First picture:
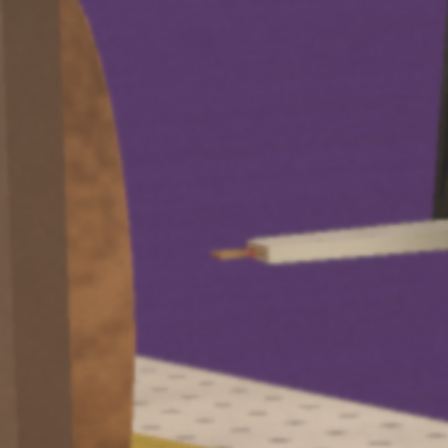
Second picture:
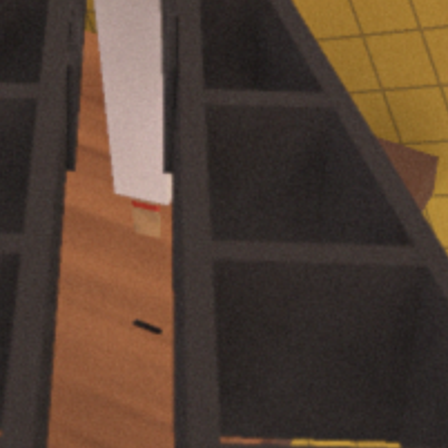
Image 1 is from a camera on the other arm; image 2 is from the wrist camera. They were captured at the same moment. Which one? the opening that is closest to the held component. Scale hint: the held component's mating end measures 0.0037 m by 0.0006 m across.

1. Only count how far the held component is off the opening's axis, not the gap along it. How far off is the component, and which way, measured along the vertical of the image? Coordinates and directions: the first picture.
1.1 mm toward the top
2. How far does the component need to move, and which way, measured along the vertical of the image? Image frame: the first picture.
1.1 mm toward the bottom
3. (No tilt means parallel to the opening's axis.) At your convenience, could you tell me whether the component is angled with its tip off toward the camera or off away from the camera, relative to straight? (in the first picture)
Toward
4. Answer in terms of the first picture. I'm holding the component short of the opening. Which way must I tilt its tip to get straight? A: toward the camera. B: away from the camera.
B
